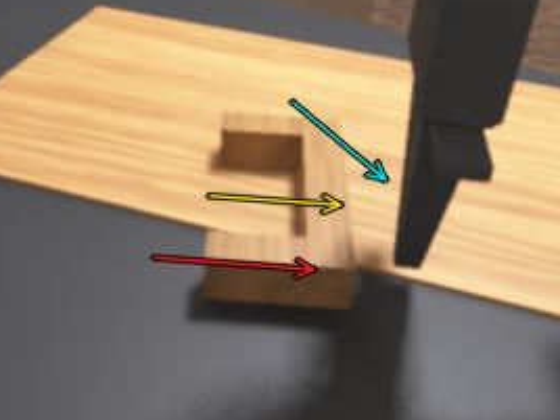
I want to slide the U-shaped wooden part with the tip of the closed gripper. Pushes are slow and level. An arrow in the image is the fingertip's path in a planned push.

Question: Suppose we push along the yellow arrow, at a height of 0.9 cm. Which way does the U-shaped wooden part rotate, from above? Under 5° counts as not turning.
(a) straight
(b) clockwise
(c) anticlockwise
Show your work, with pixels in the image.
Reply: The push goes from (209, 195) to (339, 205).
In the image, it goes mostly right.
The center of mass is at (297, 200).
The push's line passes through the center of mass.
Pushing right, through the center of mass, slides it with almost no turn.
Answer: a
